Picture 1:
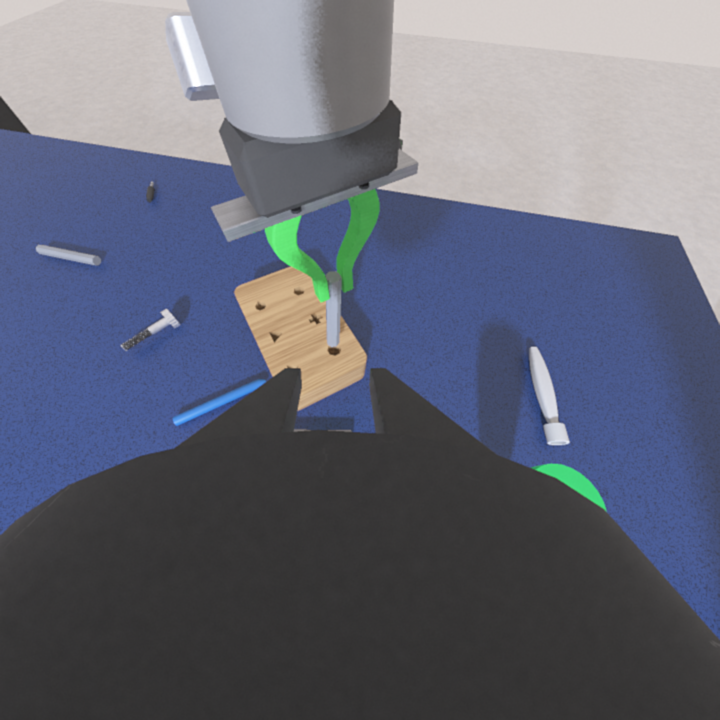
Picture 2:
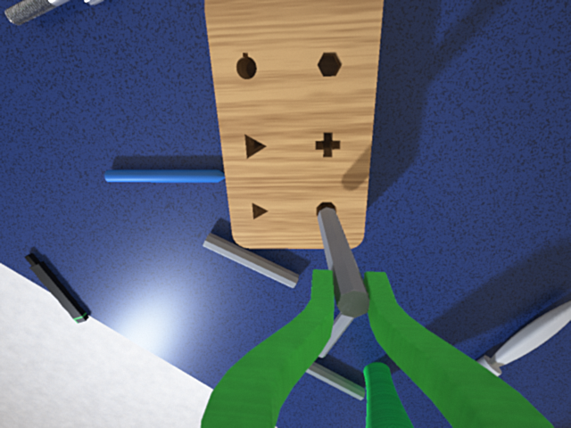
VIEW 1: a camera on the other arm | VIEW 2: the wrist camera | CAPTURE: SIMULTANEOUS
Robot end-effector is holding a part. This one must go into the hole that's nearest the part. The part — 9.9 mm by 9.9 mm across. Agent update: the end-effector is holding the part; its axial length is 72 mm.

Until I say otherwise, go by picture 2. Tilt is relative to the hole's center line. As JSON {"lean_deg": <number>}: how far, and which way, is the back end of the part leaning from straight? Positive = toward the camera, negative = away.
{"lean_deg": 2}

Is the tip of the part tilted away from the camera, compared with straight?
Yes

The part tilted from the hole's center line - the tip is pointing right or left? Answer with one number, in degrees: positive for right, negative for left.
-4

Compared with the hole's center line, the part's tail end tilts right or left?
Right

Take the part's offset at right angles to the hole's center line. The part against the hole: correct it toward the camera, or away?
away

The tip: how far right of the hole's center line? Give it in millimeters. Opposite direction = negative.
0
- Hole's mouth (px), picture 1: (334, 349)
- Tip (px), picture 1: (333, 341)
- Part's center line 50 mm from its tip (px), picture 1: (333, 300)
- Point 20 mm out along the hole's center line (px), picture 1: (333, 337)
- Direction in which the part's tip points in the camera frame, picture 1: [-0.05, 0.56, 0.83]
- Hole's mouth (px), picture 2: (326, 211)
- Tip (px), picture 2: (327, 216)
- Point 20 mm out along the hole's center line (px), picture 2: (328, 227)
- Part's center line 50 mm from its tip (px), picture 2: (342, 266)
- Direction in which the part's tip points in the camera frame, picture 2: [0.02, -0.37, 0.93]
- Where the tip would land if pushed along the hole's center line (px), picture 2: (326, 208)
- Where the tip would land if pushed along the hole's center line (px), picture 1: (333, 348)
